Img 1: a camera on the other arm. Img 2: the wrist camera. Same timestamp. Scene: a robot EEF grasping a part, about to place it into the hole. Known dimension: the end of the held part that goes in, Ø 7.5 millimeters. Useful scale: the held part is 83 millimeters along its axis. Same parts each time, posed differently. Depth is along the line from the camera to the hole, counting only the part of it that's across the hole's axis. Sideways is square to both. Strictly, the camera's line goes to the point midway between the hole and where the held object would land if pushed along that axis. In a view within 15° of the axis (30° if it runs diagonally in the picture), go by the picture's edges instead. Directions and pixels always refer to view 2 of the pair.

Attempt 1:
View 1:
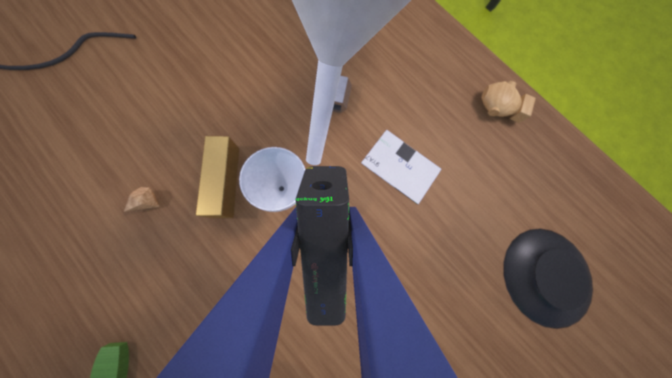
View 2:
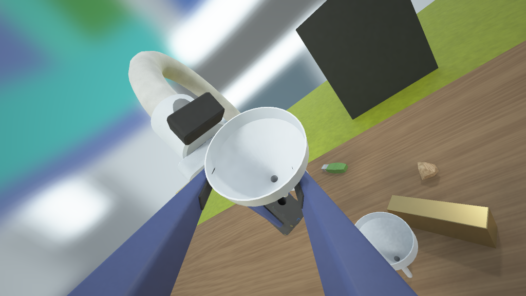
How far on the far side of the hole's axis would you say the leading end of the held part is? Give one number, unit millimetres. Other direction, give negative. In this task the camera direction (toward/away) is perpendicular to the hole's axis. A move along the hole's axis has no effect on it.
3
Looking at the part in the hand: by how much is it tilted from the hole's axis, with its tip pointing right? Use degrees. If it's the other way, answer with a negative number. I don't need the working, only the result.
18
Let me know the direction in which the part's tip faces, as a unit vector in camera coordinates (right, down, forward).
[0.33, 0.52, 0.79]
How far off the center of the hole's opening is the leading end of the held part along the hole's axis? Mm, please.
11 mm

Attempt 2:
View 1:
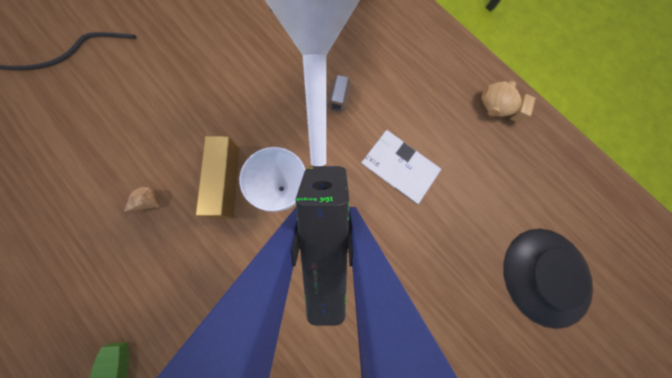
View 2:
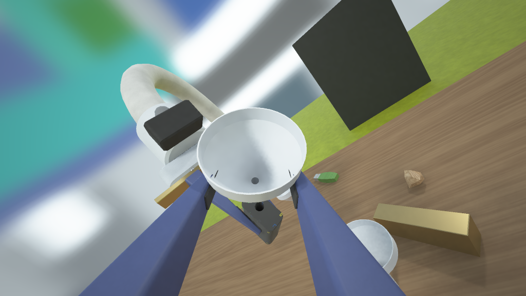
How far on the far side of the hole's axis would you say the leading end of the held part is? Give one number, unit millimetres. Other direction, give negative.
3
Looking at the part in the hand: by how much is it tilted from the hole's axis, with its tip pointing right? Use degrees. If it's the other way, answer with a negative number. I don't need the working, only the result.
0
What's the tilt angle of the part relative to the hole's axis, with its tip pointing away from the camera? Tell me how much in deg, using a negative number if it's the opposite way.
0
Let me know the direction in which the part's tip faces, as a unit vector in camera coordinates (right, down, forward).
[0.00, 0.60, 0.80]
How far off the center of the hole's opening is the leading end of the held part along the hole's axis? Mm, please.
12 mm

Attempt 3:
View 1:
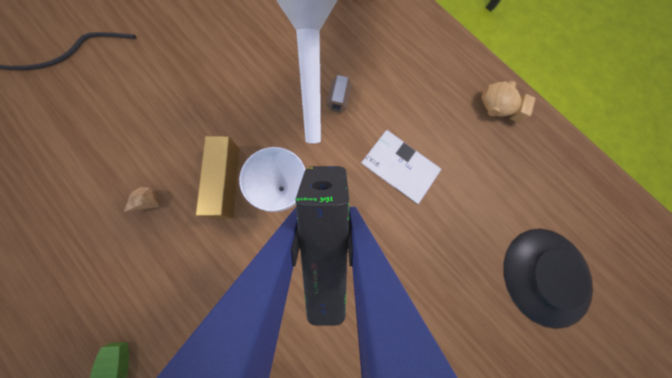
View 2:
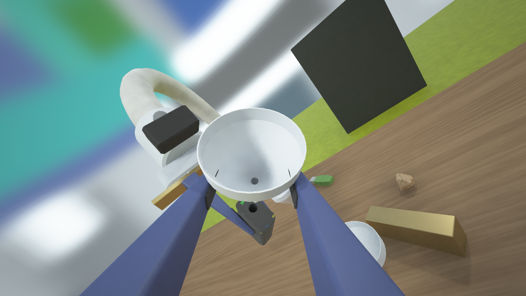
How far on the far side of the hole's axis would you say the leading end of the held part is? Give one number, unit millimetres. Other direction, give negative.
1
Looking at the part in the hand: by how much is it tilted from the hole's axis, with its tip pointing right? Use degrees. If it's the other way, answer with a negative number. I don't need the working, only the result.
0
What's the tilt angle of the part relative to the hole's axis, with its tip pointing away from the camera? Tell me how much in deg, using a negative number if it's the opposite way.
0
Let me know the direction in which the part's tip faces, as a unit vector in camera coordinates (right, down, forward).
[-0.01, 0.62, 0.79]
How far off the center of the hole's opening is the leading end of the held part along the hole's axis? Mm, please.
19 mm

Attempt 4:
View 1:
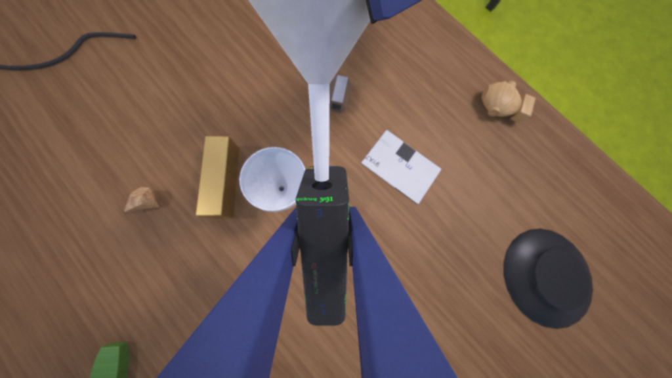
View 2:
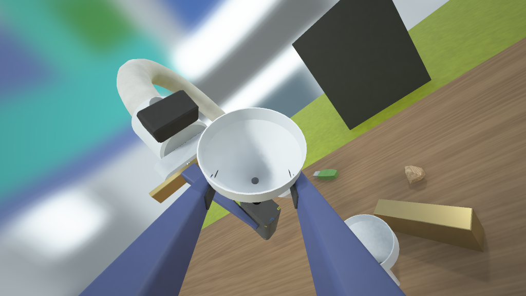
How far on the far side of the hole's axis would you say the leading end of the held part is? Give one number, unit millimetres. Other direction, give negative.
0
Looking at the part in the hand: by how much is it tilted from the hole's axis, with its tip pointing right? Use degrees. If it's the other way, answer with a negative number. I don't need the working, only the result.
0
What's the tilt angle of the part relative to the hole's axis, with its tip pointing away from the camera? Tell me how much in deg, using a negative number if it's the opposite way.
0
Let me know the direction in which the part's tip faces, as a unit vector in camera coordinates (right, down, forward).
[0.00, 0.60, 0.80]
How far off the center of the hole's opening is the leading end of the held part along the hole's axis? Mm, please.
3 mm

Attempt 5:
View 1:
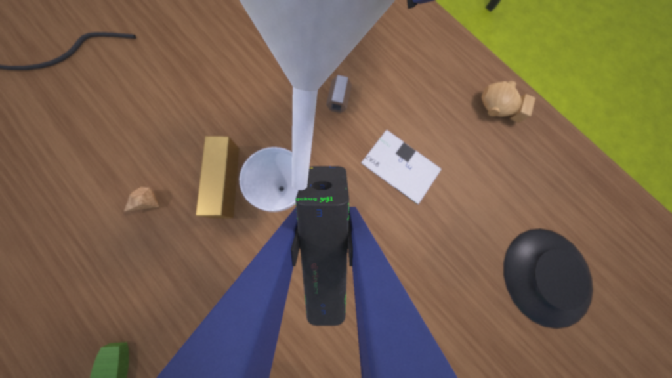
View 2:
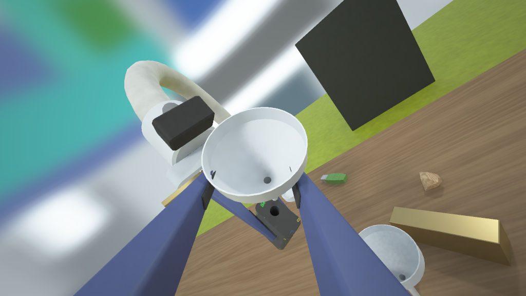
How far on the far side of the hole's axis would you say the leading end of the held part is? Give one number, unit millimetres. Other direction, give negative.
11
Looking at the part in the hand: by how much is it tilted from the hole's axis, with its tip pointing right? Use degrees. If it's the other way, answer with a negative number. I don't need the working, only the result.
11
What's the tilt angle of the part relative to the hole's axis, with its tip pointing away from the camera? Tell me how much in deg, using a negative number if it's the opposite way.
3
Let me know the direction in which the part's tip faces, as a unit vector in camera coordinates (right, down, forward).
[0.21, 0.58, 0.79]
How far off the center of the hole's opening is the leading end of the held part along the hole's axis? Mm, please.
3 mm
